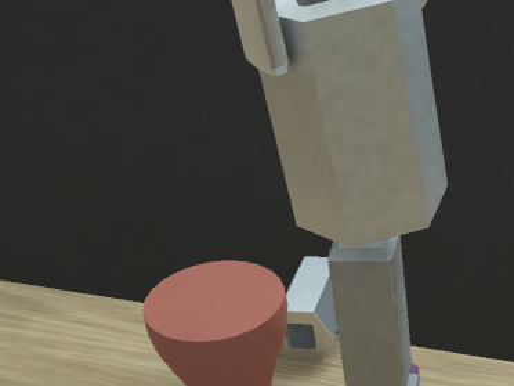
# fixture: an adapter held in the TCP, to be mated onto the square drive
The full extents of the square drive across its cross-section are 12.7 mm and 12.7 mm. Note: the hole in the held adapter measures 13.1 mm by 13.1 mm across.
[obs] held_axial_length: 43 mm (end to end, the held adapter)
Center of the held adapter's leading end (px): (373, 206)
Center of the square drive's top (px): (363, 235)
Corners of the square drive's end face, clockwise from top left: (341, 221), (393, 221), (385, 250), (332, 249)
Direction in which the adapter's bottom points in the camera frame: [0.13, 0.76, 0.63]
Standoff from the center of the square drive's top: 7.4 mm
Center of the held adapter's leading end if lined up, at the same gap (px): (359, 202)
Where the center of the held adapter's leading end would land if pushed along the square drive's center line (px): (376, 239)
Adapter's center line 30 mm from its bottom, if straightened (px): (356, 56)

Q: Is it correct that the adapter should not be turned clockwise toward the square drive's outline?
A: No

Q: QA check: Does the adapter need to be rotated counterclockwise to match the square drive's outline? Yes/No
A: No

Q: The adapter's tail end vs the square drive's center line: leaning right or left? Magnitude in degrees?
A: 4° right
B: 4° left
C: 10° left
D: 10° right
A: B

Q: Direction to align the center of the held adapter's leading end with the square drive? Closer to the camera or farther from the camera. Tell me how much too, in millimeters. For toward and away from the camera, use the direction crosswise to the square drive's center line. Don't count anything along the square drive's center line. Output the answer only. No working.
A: Farther, 2.1 mm
